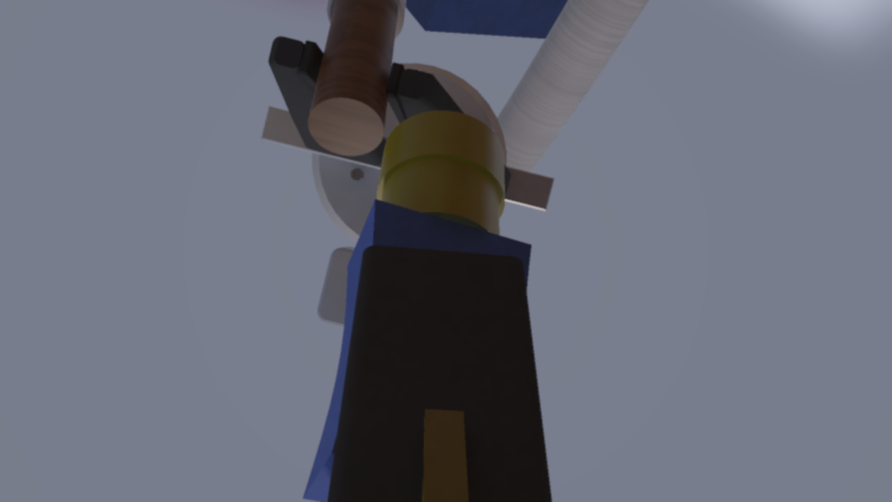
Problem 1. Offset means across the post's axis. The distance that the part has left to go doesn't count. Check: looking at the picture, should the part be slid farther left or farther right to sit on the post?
Farther left
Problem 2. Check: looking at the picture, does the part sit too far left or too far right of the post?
Too far right
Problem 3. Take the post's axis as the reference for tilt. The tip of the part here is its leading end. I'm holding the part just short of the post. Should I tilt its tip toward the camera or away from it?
Toward the camera.
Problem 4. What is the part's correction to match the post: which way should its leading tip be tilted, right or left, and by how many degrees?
Left, 2 degrees
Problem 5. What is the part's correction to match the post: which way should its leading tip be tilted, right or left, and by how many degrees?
Left, 2 degrees
